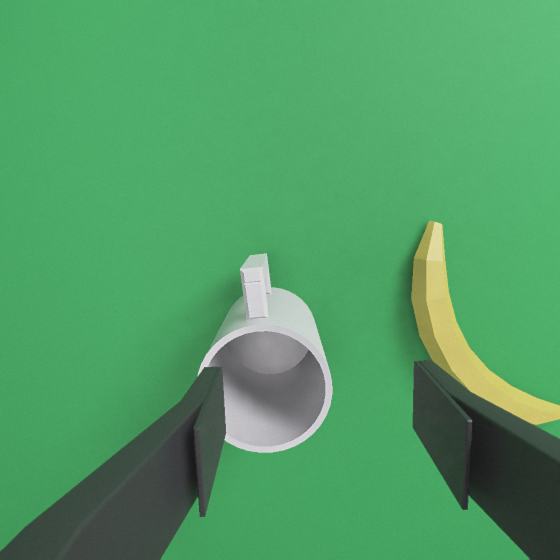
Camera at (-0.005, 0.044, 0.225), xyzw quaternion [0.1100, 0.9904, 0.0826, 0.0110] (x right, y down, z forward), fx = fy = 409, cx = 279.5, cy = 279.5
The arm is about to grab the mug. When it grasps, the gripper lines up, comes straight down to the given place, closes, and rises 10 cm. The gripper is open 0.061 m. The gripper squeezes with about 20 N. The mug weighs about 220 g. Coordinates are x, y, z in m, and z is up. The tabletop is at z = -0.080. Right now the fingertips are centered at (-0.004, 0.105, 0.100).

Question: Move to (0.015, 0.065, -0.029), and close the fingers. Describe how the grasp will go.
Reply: It's held firmly, and lifts cleanly.

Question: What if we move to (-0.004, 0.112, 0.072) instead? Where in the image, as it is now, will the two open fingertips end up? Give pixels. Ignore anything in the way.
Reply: (237, 384) and (392, 379)

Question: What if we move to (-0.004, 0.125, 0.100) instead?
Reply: (240, 455) and (424, 450)
